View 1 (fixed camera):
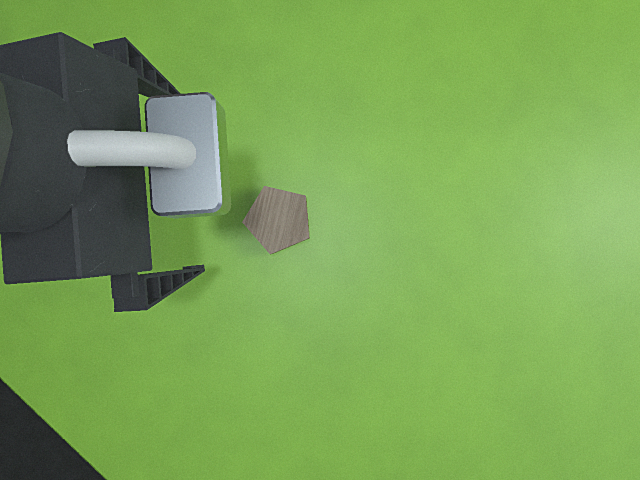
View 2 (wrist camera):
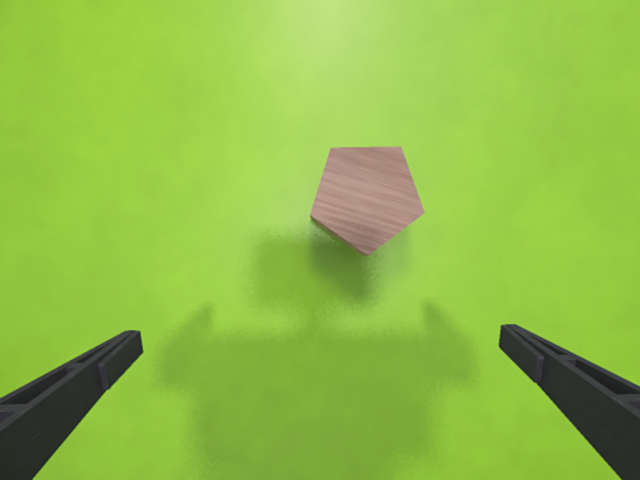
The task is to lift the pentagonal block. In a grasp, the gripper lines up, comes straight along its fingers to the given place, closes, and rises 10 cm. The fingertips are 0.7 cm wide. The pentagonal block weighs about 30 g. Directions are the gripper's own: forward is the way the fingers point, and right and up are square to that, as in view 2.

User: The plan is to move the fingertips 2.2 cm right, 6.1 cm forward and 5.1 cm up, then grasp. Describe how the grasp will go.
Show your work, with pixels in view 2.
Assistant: Open fingertips: (250, 160) and (486, 157)
Their height above the table: 3.5 cm
Way in: clear.
Between the pads: nothing. They close 0.8 cm short of it.
Answer: The fingers miss it, and close on air.
